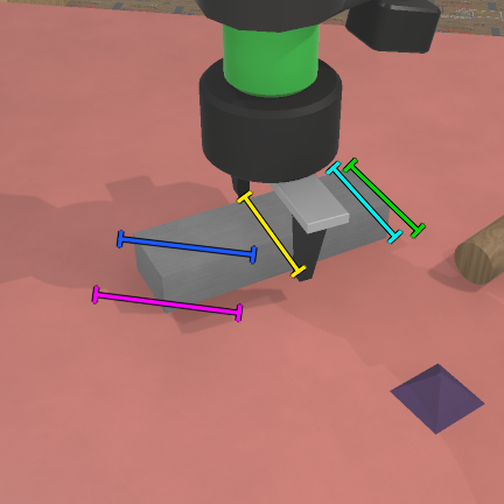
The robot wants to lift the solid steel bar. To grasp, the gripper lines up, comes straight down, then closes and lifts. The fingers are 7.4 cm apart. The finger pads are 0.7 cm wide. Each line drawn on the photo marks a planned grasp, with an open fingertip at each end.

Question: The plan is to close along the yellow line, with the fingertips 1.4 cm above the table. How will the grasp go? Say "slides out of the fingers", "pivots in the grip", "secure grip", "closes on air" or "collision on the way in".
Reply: secure grip
